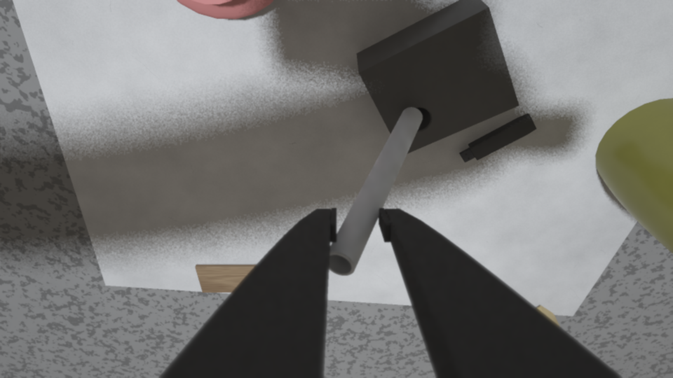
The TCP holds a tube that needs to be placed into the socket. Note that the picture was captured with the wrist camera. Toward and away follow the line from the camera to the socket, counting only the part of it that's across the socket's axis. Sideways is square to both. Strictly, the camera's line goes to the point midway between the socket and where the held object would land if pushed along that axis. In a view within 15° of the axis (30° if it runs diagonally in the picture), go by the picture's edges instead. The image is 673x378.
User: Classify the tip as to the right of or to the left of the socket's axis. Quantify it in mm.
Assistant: Left, 2.4 mm

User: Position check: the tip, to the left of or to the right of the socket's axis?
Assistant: Left

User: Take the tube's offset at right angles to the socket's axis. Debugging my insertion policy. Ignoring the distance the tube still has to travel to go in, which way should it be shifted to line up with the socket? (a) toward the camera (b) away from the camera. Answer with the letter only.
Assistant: b

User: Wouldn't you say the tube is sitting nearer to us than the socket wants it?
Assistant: Yes
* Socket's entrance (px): (417, 119)
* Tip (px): (411, 116)
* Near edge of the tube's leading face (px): (409, 107)
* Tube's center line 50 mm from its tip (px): (386, 169)
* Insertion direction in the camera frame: [0.00, -0.60, 0.80]
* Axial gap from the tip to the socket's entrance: 3.9 mm
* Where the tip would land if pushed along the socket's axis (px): (410, 113)
